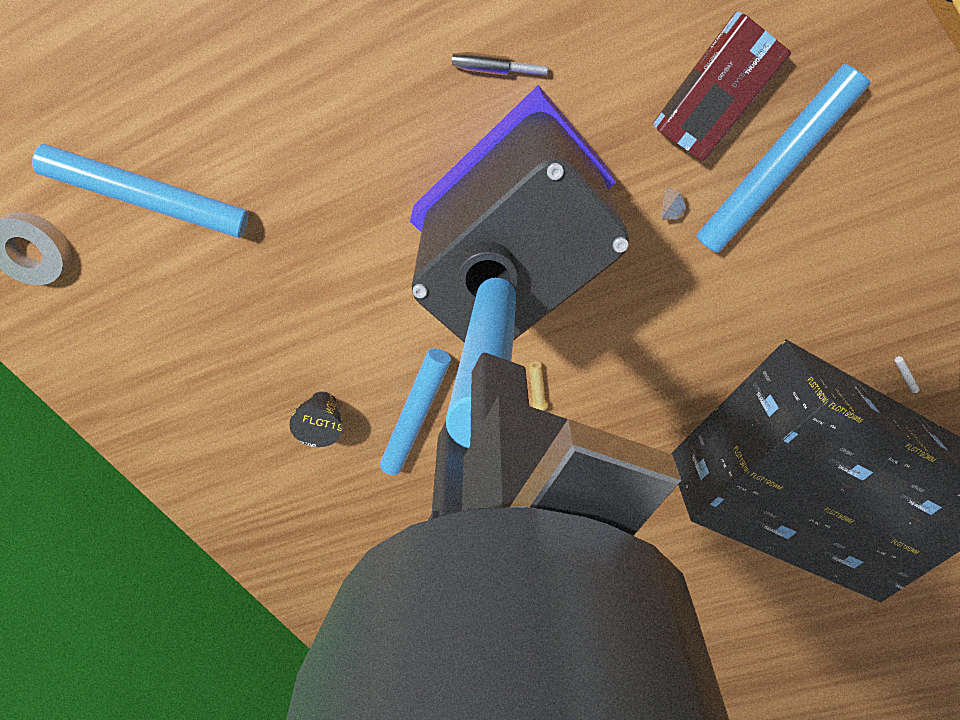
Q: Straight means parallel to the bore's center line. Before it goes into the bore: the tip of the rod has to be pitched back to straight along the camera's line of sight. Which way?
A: Toward the lens

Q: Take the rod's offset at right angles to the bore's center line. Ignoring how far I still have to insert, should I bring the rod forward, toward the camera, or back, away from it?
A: I should bring it forward.

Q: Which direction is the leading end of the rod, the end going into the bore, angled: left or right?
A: right

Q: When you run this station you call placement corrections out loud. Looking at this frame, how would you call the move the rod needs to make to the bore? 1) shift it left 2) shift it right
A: 1

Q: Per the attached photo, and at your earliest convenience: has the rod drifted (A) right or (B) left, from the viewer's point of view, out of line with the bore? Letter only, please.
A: A
